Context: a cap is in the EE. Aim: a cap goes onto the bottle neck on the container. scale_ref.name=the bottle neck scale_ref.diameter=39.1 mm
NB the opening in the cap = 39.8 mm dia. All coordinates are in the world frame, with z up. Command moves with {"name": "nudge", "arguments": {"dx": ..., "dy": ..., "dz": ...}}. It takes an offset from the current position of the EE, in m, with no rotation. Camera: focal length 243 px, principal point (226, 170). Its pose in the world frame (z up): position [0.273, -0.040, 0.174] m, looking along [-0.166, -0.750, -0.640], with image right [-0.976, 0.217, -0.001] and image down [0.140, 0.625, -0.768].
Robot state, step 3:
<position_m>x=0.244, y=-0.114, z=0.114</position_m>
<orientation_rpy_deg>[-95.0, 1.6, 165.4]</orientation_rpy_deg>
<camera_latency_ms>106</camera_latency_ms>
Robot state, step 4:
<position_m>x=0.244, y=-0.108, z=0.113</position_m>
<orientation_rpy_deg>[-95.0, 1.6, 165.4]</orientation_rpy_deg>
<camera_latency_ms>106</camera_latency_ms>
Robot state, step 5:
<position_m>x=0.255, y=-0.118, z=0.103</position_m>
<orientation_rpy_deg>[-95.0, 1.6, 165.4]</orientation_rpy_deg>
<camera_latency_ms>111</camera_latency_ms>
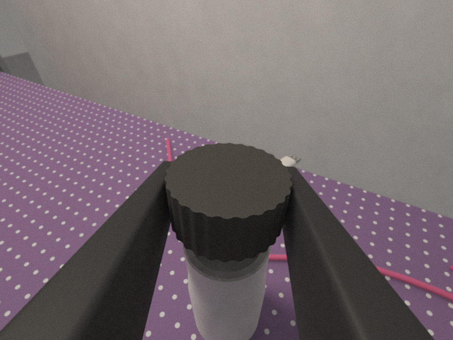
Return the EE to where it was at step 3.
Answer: {"name": "nudge", "arguments": {"dx": -0.011, "dy": 0.004, "dz": 0.011}}
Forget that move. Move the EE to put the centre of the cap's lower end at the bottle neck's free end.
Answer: {"name": "nudge", "arguments": {"dx": 0.000, "dy": 0.000, "dz": -0.016}}
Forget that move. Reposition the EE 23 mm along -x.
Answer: {"name": "nudge", "arguments": {"dx": -0.023, "dy": 0.000, "dz": 0.000}}
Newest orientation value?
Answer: [-95.0, 1.6, 165.4]
